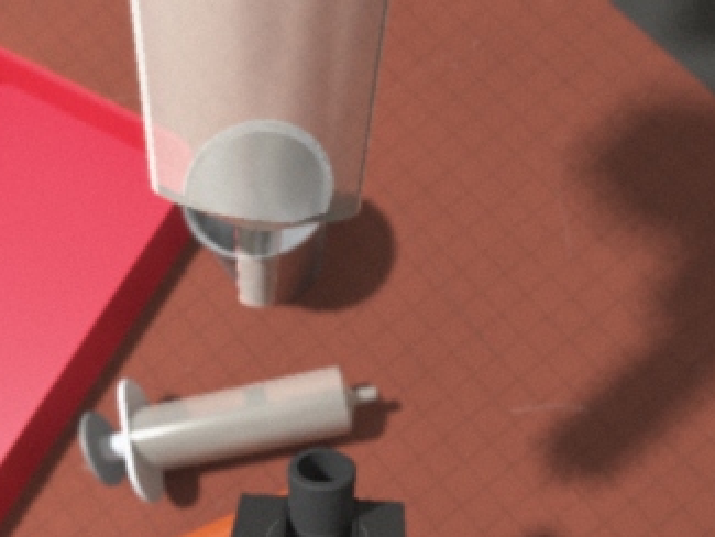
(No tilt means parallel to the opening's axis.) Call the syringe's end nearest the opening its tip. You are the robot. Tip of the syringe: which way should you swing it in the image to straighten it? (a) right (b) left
a

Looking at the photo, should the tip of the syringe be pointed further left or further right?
It should be pointed further right.

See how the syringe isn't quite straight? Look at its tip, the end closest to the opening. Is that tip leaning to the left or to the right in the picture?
Left

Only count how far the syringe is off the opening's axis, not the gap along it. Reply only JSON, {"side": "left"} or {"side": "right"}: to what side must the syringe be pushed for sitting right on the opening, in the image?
{"side": "right"}

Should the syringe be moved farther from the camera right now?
No
